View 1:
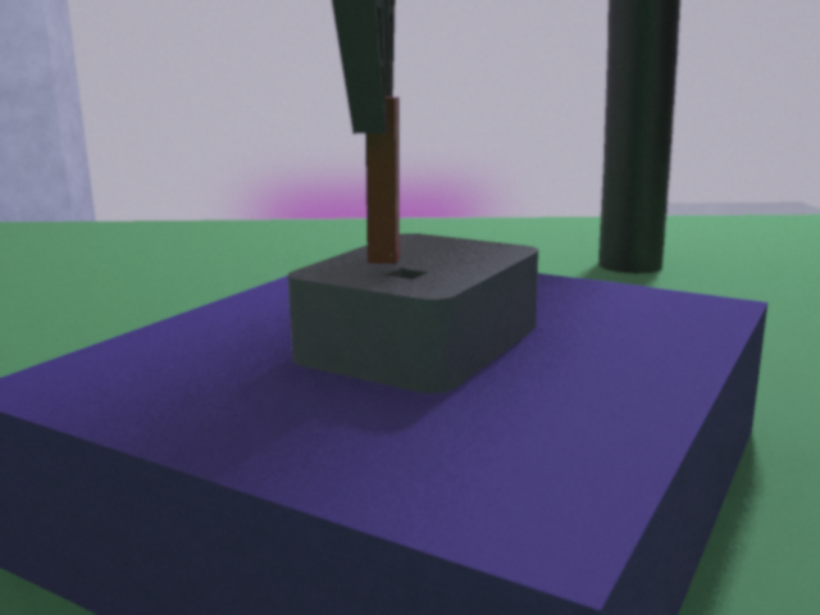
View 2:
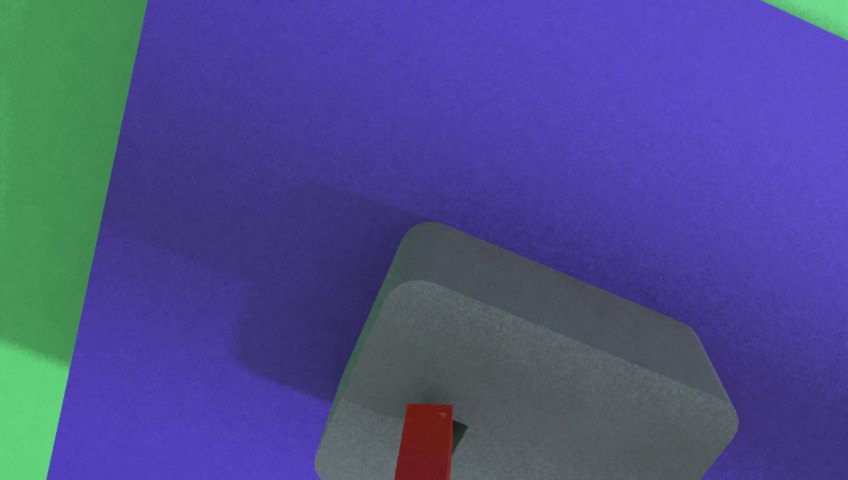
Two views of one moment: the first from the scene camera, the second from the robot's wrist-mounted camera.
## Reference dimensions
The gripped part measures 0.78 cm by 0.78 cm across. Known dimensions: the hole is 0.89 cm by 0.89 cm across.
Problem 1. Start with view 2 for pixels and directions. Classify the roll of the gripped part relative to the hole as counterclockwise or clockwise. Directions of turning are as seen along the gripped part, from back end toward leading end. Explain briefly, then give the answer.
Across its leading end, its midline runs from [408, 421] to [452, 422]
Matched to the hole, that would run from [409, 414] to [450, 429]
So it's rolled about 24° counterclockwise
Answer: Counterclockwise

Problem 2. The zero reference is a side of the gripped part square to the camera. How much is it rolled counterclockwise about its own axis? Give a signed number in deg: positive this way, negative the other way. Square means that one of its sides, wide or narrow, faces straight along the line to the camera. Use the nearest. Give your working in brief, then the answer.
Across its leading end, its midline runs from [408, 421] to [452, 422]
Square to the camera, that would run from [408, 419] to [452, 424]
So it's rolled about 7° counterclockwise
Answer: 7

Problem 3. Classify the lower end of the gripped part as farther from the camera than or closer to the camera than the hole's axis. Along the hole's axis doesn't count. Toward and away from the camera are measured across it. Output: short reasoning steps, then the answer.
View 2: leading end at [430, 421], hole at [436, 435]
View 1: leading end at [383, 260], hole at [406, 273]
Let g be the gap along the axis, d the offset away from view 2's camera, and s the offset to the right in view 2
s ≈ -1.3 mm
In view 2 it looks -2.1 mm out along the axis: 0.66 g + 0.76 d + 0.01 s = -2.1
In view 1 it looks 3.6 mm out along the axis: 0.97 g - 0.06 d + 0.25 s = 3.6
Solving: g = 3.7 mm, d = -5.9 mm
Answer: Closer
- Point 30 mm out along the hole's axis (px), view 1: [405, 161]
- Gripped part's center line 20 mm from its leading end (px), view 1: [383, 186]
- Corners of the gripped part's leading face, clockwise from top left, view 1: [371, 256], [400, 257], [396, 264], [367, 263]
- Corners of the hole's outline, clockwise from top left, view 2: [423, 409], [468, 426], [449, 460], [405, 443]
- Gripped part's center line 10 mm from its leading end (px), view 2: [425, 463]
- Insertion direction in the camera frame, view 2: [0.09, -0.42, 0.90]
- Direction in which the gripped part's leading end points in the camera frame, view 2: [0.09, -0.43, 0.90]
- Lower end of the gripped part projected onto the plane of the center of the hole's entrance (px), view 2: [432, 408]
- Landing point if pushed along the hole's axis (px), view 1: [384, 273]
